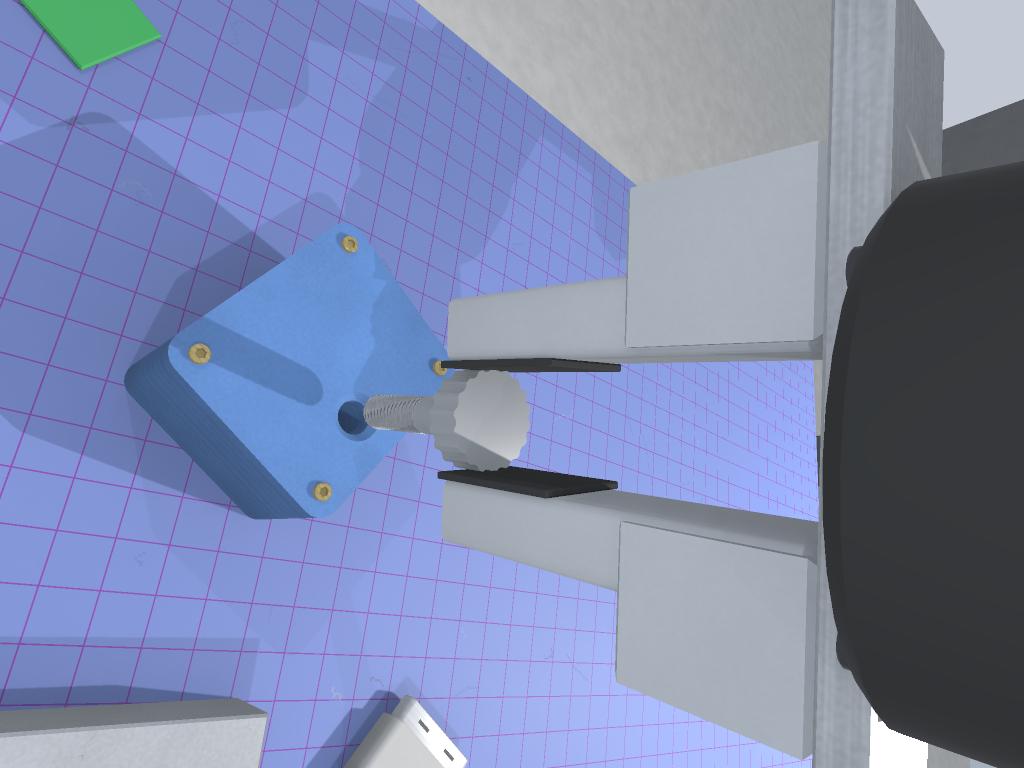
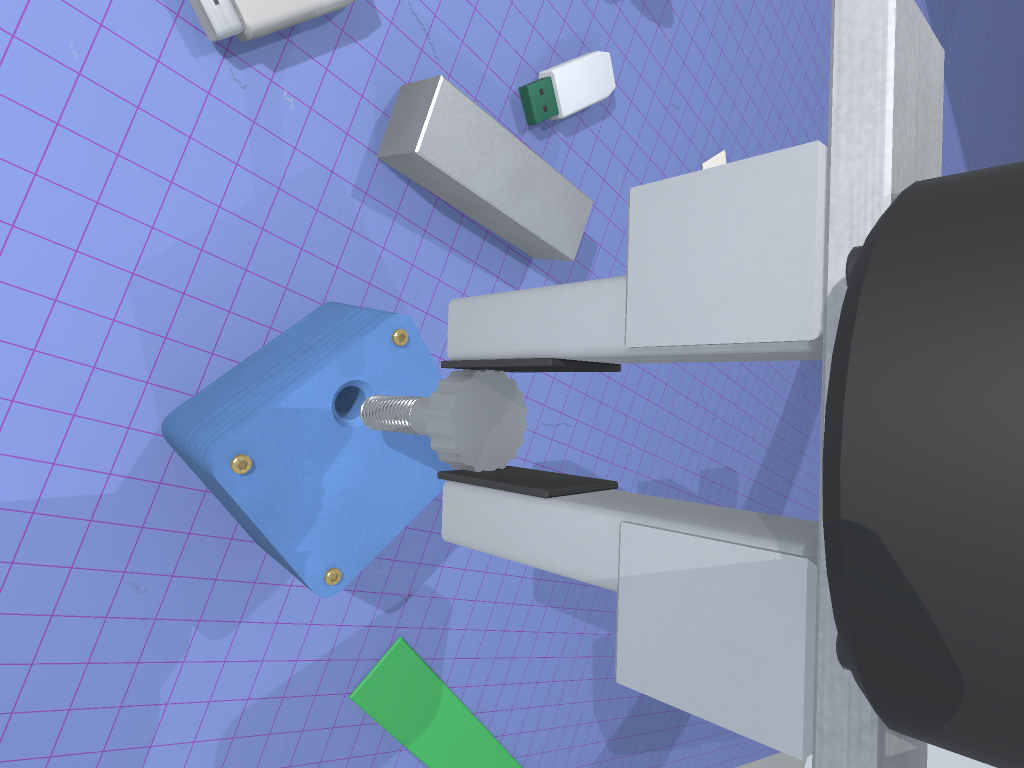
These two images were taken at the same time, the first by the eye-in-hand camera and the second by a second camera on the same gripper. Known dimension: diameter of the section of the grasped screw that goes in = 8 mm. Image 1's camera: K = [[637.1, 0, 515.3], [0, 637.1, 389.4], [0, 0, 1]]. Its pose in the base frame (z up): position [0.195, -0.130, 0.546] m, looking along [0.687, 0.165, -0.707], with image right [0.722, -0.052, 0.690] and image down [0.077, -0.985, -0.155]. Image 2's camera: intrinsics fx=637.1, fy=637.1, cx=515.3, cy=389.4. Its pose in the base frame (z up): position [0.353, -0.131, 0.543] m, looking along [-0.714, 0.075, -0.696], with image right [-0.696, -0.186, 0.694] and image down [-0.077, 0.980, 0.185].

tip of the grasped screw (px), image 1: (377, 411)
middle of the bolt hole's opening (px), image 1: (357, 416)
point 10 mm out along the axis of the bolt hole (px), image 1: (380, 411)
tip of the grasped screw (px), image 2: (374, 412)
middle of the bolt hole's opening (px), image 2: (354, 404)
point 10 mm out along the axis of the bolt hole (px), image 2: (377, 413)
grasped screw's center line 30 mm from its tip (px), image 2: (459, 418)
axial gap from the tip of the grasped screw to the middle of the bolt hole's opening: 0.009 m
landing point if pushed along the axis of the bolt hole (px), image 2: (354, 404)
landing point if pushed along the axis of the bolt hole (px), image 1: (357, 416)

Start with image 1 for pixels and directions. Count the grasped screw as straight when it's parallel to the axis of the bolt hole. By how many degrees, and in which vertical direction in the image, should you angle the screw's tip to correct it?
9.7° down

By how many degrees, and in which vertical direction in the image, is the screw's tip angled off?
9.7° up

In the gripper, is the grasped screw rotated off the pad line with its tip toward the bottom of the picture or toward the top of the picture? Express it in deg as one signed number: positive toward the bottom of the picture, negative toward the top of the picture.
0.0
